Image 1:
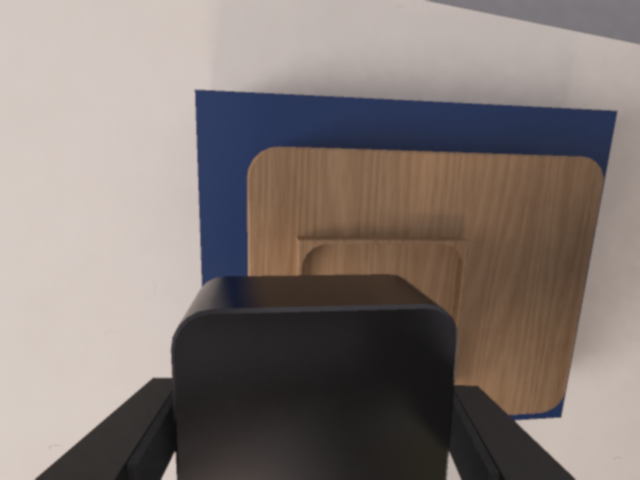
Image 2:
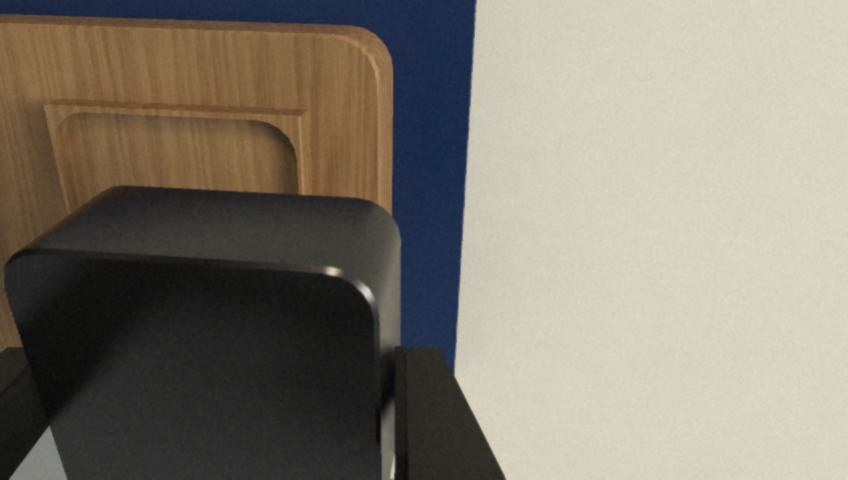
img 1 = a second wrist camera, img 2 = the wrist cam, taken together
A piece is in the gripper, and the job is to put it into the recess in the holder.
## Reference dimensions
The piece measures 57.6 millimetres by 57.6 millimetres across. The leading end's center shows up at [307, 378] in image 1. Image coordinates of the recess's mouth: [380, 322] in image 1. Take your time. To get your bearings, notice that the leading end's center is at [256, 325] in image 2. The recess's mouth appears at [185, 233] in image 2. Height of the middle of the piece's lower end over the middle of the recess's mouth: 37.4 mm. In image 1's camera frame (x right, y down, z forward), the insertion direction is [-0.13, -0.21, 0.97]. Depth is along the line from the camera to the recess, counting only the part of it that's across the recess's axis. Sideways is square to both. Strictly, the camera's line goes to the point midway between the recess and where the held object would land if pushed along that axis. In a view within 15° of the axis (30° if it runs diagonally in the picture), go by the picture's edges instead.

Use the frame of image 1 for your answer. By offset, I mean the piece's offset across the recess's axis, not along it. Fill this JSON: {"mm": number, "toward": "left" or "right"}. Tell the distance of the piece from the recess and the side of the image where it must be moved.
{"mm": 27.8, "toward": "right"}
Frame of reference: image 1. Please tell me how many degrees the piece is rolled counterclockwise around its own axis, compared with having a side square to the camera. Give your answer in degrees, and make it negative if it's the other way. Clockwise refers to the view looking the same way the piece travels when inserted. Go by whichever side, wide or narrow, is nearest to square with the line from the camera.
-11
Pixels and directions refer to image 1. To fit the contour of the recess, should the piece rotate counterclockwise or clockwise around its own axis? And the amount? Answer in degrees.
0°
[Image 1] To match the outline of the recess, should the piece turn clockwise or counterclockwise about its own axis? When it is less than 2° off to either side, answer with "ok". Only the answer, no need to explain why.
ok
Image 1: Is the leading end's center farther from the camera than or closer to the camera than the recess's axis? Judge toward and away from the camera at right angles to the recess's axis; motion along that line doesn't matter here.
Closer
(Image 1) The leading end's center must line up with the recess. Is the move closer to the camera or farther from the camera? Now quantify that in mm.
13.7 mm farther
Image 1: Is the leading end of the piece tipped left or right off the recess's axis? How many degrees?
1° left
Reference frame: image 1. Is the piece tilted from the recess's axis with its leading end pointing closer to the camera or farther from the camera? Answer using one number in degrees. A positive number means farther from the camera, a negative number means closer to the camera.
3
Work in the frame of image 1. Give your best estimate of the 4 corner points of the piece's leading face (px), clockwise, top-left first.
[197, 278], [413, 275], [402, 463], [203, 478]
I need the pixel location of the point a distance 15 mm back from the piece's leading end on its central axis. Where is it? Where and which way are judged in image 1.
[313, 410]
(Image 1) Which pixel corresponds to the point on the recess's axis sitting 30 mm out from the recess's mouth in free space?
[408, 364]
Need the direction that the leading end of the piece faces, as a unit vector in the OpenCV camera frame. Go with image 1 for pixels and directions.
[-0.13, -0.16, 0.98]
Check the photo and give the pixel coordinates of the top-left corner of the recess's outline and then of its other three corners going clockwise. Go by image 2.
[48, 110], [294, 122], [307, 343], [95, 326]
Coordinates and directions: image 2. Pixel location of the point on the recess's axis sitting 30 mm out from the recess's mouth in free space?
[124, 289]
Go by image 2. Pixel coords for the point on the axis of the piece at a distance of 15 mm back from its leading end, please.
[228, 373]
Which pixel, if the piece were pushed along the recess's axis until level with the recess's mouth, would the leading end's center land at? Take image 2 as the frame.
[305, 247]
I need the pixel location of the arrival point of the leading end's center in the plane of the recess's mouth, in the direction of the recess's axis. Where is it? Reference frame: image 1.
[297, 320]
